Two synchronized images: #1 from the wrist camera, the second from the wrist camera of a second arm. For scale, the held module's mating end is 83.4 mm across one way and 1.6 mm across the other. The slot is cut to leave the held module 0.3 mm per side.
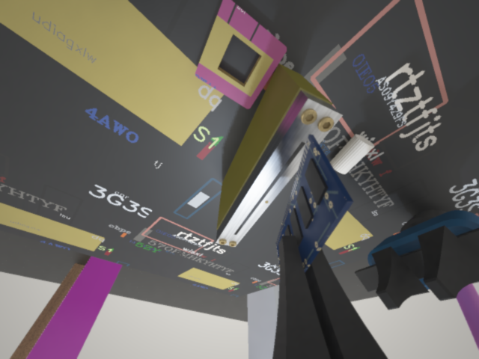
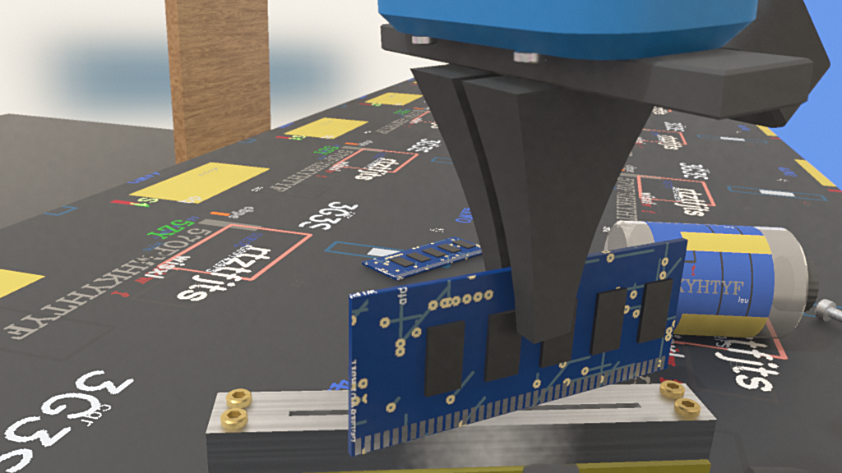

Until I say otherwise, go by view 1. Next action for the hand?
Turn the held module 22° clockwise, as seen from its rear end. Move the held module 15.0 mm left and 1.6 mm away from the camera. Then push it straight in.
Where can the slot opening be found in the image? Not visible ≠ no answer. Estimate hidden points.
x=260, y=200
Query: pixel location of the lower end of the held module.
x=288, y=204
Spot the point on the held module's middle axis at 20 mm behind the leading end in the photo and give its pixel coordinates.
x=297, y=238
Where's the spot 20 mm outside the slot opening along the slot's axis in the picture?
x=264, y=229
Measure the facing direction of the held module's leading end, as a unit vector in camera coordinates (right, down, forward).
[0.01, -0.68, 0.74]
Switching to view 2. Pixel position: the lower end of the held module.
x=526, y=406
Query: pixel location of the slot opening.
x=469, y=409
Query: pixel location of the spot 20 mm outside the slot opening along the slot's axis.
x=475, y=332
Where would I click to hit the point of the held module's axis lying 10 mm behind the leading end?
x=529, y=366
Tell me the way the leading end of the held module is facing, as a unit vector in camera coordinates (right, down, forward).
[-0.03, 0.95, 0.32]
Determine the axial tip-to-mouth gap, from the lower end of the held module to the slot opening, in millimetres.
7.5
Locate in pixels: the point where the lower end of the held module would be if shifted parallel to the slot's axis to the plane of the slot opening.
x=523, y=435
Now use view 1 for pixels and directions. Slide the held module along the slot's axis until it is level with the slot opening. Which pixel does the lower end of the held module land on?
x=286, y=194
